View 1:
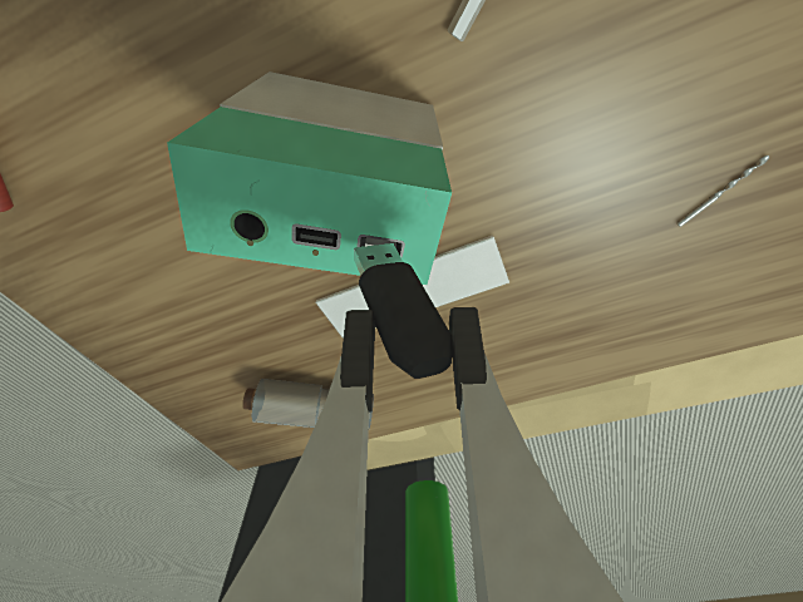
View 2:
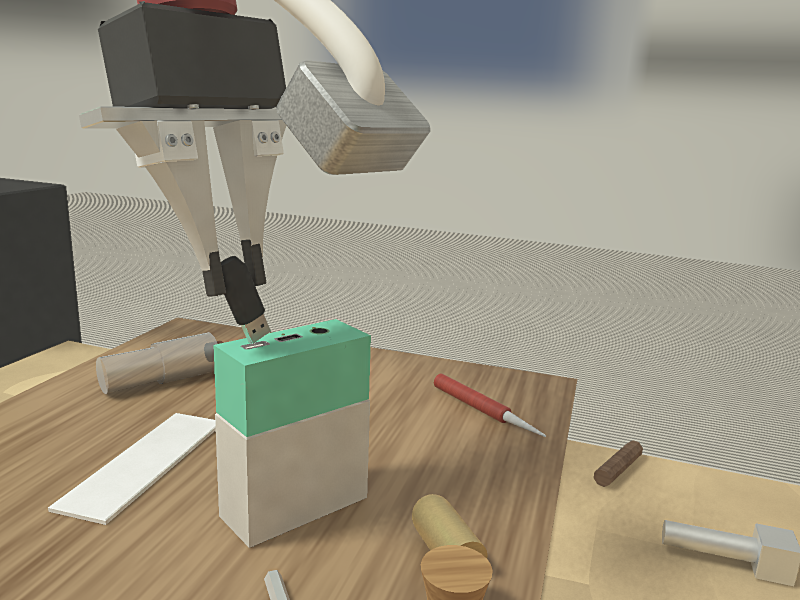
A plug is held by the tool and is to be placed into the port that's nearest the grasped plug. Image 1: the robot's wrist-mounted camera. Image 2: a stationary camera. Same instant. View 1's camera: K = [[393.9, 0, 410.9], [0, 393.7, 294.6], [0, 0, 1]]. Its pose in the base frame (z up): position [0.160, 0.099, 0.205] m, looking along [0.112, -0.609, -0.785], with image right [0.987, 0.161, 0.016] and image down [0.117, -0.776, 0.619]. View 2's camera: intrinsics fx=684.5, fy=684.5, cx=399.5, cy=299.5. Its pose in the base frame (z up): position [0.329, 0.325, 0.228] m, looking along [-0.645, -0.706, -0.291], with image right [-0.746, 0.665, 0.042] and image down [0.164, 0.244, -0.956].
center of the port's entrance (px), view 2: (255, 345)
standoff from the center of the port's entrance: 4.3 mm
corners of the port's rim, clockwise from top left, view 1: (360, 236), (402, 242), (399, 257), (358, 251)
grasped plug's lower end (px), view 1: (373, 251)
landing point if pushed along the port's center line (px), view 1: (374, 243)
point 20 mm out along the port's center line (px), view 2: (254, 307)
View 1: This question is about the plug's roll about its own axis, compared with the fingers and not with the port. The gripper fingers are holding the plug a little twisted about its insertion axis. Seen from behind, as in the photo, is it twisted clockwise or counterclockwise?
Clockwise
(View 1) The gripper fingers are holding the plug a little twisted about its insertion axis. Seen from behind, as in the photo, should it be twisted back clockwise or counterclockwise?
Counterclockwise
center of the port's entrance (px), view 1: (380, 247)
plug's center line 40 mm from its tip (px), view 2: (230, 268)
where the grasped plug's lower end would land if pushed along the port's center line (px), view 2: (260, 344)
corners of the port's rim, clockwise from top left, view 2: (241, 346), (264, 341), (269, 344), (246, 349)
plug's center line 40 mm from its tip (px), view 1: (424, 353)
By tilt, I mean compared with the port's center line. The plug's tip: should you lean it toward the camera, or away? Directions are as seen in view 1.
away
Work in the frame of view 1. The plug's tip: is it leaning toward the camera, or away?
toward
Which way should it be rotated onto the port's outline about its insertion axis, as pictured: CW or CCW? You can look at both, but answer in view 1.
CW
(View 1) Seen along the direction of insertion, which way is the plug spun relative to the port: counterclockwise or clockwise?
It's spun counterclockwise.
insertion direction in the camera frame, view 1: [-0.02, -0.62, 0.78]
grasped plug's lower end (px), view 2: (259, 336)
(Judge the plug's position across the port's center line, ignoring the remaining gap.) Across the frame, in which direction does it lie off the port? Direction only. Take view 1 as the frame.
left
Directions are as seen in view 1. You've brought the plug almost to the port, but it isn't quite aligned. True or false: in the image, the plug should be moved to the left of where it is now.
False
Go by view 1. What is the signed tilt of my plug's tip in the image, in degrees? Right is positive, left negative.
-21°
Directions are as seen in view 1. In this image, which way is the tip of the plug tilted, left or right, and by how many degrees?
Left, 21 degrees
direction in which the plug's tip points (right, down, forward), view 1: [-0.36, -0.66, 0.66]
